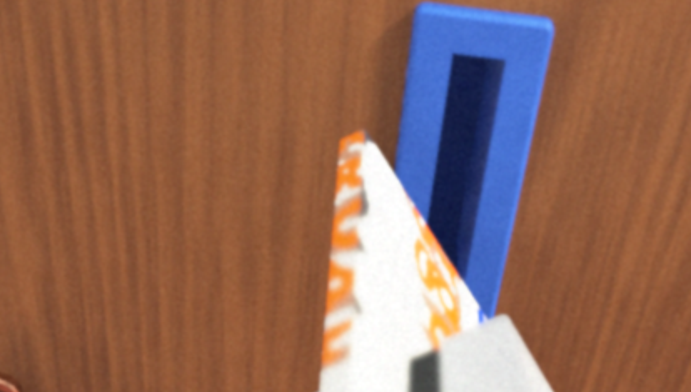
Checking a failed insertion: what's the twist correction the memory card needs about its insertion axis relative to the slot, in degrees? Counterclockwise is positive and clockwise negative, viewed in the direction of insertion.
-35°

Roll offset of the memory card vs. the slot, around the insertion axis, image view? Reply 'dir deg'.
ccw 35

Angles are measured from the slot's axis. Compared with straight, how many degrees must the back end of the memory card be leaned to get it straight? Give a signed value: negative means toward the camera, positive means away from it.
-2°

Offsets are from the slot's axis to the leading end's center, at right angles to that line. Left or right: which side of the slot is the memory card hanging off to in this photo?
left
